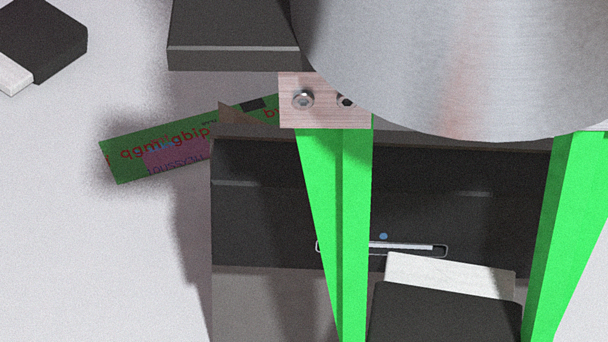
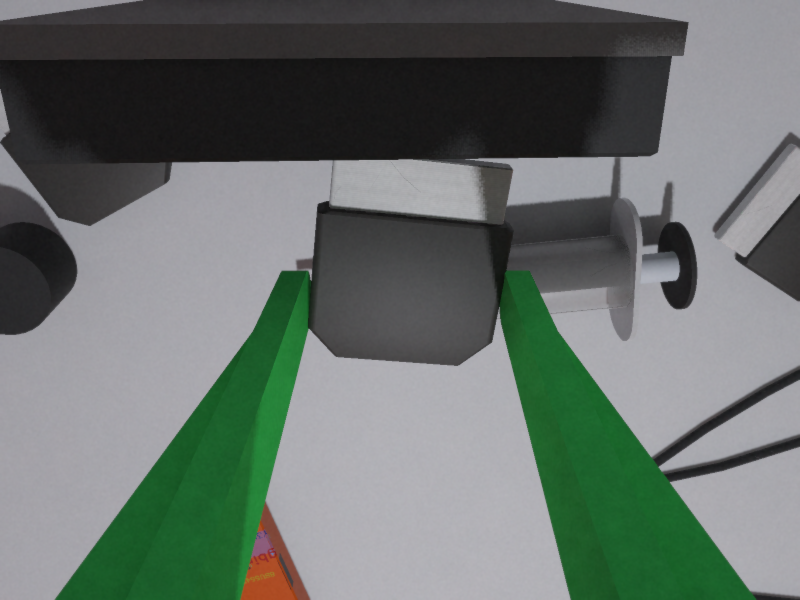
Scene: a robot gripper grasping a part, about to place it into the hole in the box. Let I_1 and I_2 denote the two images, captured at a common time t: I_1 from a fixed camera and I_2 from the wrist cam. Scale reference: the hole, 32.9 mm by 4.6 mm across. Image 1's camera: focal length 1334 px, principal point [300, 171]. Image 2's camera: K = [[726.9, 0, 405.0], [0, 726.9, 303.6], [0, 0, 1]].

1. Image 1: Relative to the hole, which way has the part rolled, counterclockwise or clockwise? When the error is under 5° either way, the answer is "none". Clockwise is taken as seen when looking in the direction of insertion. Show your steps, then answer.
Across its leading end, its midline runs from [387, 255] to [514, 275]
Matched to the hole, that would run from [387, 256] to [514, 274]
So it's rolled about 2° clockwise
=> none
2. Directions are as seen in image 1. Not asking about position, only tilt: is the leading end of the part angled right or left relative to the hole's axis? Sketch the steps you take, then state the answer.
Leading end at [450, 265]
20 mm back along its center line: [444, 329]
If it were straight, that would be at [455, 330]
The difference has a component of 10.4 px left
At about 4.16 px/mm, that's 10.4 / 4.16 = 2.5 mm
Its tail end leans asin(2.5 / 20) = 7° that way, so its leading end points right
=> Right
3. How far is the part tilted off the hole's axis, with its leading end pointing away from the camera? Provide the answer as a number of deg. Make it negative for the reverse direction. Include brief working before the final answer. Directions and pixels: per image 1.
Leading end at [450, 265]
20 mm back along its center line: [444, 329]
If it were straight, that would be at [455, 330]
The difference has a component of 1.1 px towards the camera
At about 2.44 px/mm, that's 1.1 / 2.44 = 0.5 mm
Its tail end leans asin(0.5 / 20) = 1° that way, so its leading end points away from the camera
=> 1
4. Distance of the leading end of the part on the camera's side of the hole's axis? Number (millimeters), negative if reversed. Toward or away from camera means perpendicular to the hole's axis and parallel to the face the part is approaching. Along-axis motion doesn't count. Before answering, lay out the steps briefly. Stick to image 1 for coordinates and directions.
Image 1: leading end at [450, 265], hole at [381, 248]
Image 2: leading end at [424, 156], hole at [325, 131]
Let g be the gap along the axis, d the offset away from image 1's camera, and s the offset to the right in image 1
s ≈ 17.2 mm
In image 1 it looks 4.7 mm out along the axis: 0.77 g + 0.63 d - 0.02 s = 4.7
In image 2 it looks 4.8 mm out along the axis: 0.98 g - 0.19 d + 0.04 s = 4.8
Solving: g = 4.6 mm, d = 2.3 mm
=> -2.3
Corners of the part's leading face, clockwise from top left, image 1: [388, 250], [516, 270], [513, 280], [386, 260]
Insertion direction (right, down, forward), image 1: [0.02, -0.74, 0.68]
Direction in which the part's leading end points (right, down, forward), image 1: [0.15, -0.72, 0.68]
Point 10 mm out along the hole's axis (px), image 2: [328, 187]
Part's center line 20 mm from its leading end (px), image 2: [410, 260]
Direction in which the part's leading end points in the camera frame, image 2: [0.13, -0.91, -0.40]
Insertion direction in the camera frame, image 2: [0.00, -0.91, -0.42]
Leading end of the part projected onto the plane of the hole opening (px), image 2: [424, 130]
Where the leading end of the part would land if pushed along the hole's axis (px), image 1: [449, 251]
